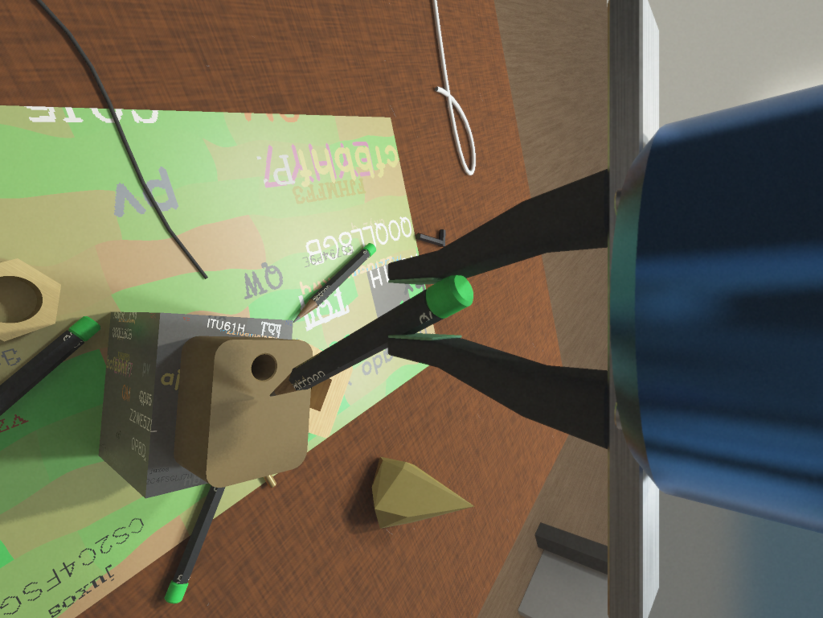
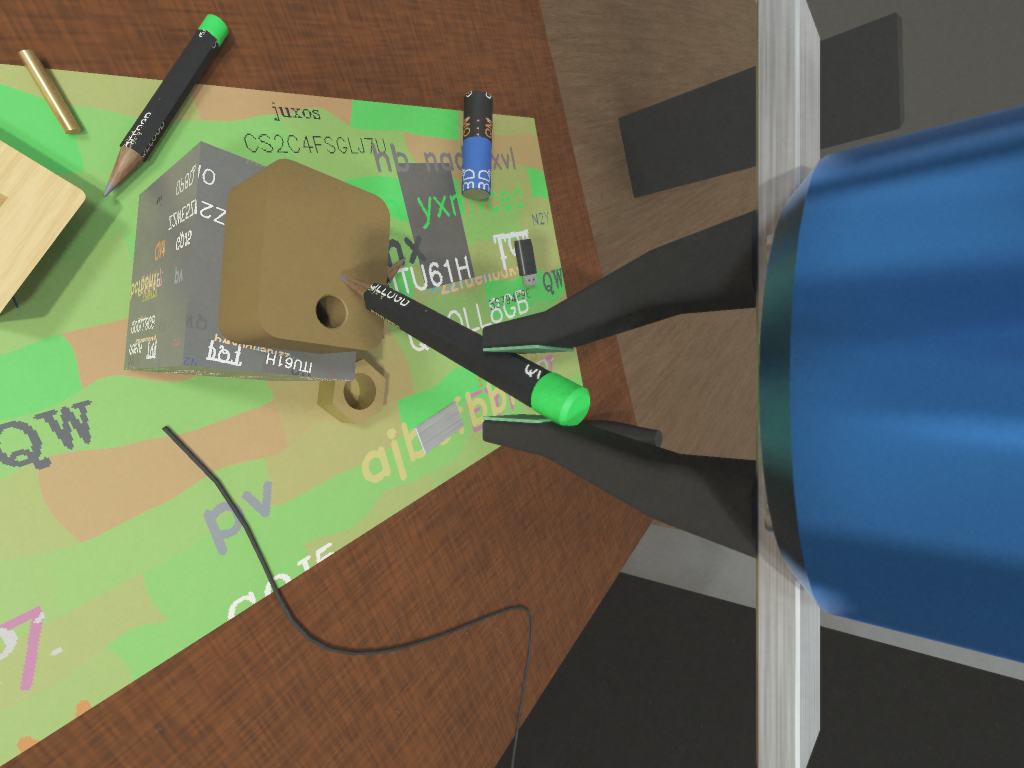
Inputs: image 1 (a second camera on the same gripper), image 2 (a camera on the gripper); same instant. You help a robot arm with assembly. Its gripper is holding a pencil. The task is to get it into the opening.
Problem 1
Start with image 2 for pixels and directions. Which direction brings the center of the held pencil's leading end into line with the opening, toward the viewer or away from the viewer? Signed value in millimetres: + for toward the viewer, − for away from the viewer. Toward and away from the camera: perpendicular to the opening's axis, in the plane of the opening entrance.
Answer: 3.6
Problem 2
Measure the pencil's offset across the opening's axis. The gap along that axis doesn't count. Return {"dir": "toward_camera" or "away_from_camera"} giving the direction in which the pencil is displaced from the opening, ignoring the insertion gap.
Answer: {"dir": "away_from_camera"}
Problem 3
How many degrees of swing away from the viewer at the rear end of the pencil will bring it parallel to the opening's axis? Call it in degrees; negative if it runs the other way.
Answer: 8
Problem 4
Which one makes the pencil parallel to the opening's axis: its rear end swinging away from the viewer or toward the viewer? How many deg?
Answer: 8° away
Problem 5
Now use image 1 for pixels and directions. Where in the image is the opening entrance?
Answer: (264, 367)
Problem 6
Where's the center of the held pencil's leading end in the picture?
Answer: (270, 395)
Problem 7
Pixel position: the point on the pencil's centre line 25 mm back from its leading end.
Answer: (303, 377)
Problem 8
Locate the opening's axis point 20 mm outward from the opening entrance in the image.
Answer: (290, 372)
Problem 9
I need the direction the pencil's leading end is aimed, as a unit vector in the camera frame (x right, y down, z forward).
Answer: [-0.70, 0.40, 0.59]
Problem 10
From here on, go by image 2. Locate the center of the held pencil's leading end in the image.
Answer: (341, 277)
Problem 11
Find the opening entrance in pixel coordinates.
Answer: (332, 311)
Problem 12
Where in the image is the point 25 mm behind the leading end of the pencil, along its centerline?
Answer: (380, 299)
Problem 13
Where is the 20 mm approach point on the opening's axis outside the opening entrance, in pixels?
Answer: (365, 305)
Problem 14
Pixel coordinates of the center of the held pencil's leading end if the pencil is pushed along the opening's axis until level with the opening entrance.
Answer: (332, 279)
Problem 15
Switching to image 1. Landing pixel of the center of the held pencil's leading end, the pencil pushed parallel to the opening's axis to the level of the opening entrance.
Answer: (264, 393)
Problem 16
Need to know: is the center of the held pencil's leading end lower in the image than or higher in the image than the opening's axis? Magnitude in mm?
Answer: 10.6 mm lower
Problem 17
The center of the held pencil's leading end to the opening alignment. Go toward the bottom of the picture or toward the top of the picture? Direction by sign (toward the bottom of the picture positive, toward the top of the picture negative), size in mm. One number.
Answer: -10.6
